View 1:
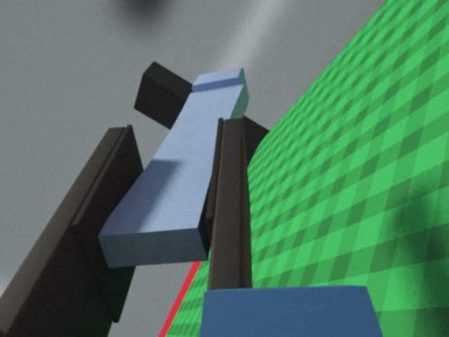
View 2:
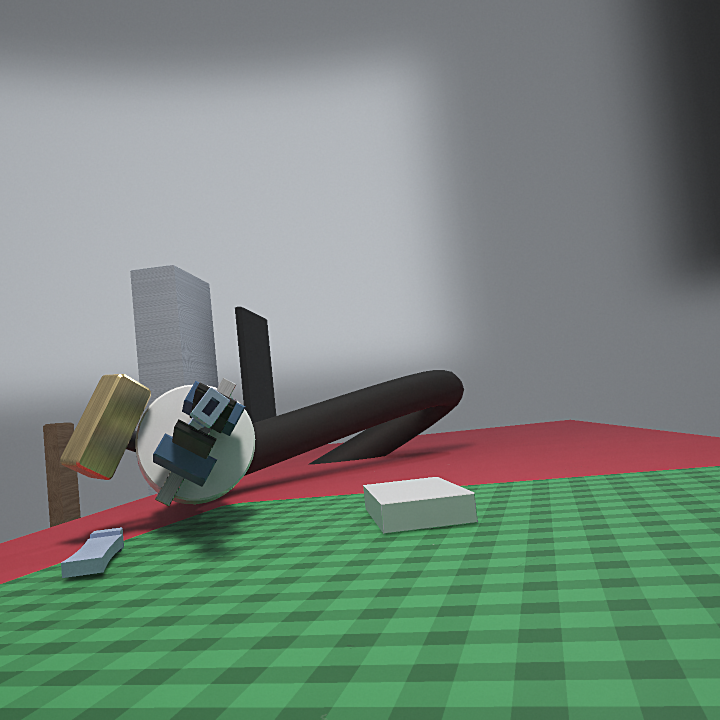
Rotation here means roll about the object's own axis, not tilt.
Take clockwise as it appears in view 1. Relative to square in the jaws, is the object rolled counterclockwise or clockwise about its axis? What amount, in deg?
counterclockwise, 7 deg

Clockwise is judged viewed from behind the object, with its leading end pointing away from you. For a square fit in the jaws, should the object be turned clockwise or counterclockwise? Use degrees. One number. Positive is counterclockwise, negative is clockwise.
-7
